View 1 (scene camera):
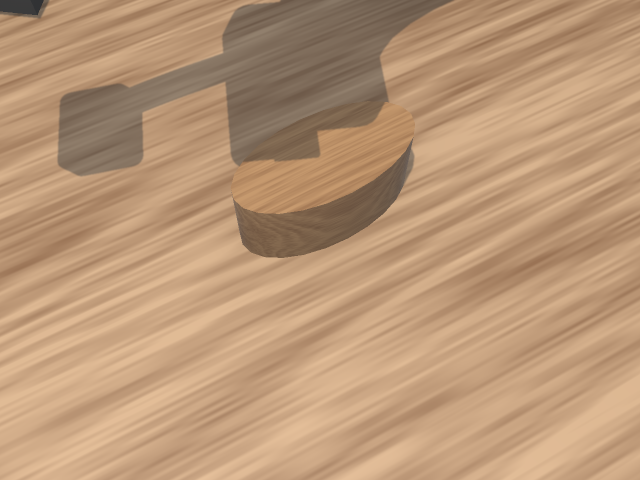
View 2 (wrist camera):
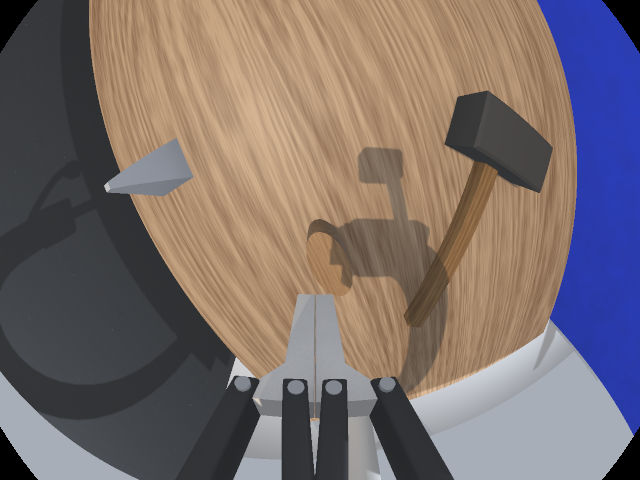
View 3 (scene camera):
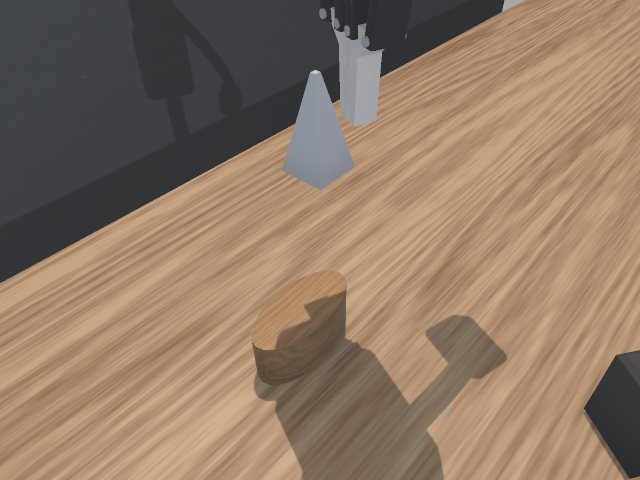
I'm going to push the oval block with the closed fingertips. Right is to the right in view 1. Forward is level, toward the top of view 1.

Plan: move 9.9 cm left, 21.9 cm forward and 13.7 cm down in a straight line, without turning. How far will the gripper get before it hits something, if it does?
About 22.1 cm
